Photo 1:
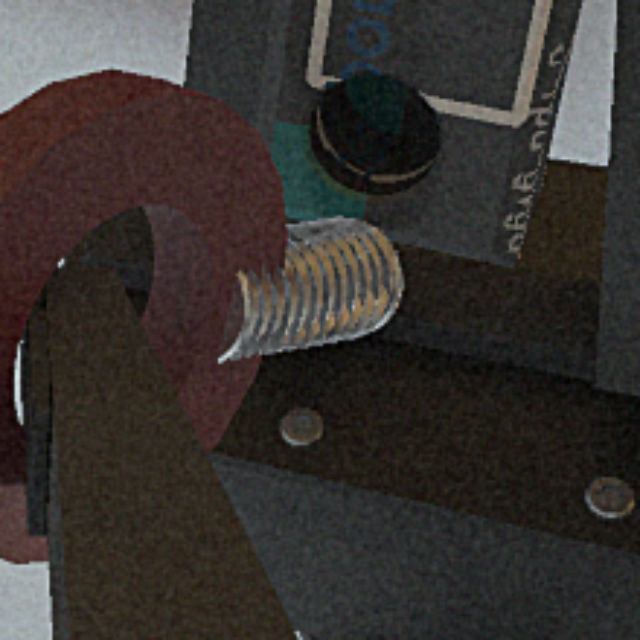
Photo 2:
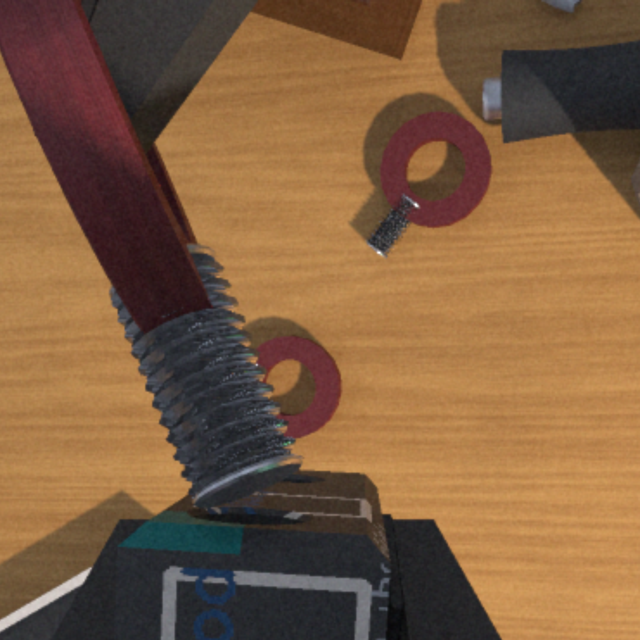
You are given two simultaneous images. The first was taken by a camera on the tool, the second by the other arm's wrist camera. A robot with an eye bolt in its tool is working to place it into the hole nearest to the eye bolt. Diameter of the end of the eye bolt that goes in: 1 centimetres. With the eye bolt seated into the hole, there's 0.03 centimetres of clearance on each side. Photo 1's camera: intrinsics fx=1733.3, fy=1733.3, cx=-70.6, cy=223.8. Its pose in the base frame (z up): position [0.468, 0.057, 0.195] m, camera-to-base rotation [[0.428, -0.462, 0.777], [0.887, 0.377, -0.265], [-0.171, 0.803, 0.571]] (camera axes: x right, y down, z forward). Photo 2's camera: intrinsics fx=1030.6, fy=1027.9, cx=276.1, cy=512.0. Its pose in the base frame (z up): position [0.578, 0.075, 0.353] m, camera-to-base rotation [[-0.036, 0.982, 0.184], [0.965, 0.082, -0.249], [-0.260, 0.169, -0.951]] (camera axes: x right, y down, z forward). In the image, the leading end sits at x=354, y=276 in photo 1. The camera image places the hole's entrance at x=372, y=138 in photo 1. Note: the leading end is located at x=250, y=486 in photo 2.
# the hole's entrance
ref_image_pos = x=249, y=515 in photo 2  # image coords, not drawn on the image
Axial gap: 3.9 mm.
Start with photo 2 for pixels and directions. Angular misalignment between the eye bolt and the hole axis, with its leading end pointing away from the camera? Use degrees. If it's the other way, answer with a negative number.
-16
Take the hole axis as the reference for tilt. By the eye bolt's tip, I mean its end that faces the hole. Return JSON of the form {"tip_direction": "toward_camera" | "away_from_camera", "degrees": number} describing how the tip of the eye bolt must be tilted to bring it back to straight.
{"tip_direction": "away_from_camera", "degrees": 16}
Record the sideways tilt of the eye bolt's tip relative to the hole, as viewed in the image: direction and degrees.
Right, 25°
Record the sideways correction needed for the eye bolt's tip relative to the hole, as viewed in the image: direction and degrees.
Left, 25°
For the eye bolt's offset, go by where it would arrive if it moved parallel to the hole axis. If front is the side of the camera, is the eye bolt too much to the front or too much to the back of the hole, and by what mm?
Too much to the front, 10.8 mm.
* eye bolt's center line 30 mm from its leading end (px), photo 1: x=100, y=318
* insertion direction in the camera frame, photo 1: [0.42, -0.41, 0.81]
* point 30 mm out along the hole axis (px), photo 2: x=265, y=180
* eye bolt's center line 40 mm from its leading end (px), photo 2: x=75, y=63
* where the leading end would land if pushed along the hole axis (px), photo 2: x=247, y=532
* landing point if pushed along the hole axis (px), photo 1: x=364, y=255
